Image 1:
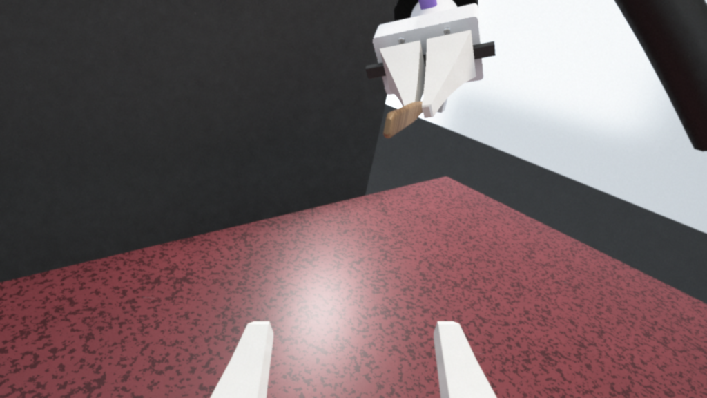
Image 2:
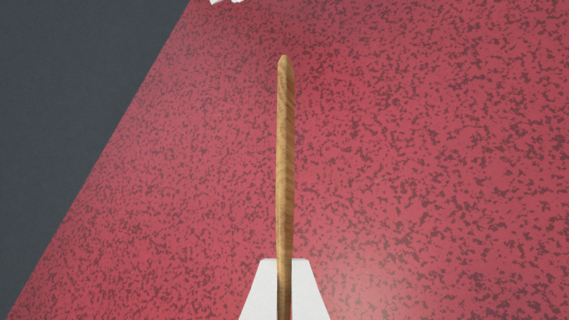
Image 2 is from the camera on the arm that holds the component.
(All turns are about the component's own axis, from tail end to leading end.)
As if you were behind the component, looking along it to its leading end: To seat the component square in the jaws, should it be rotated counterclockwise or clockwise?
clockwise

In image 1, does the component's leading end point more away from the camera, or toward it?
toward

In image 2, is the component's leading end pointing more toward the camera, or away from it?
away

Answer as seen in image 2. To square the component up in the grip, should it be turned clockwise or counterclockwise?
clockwise
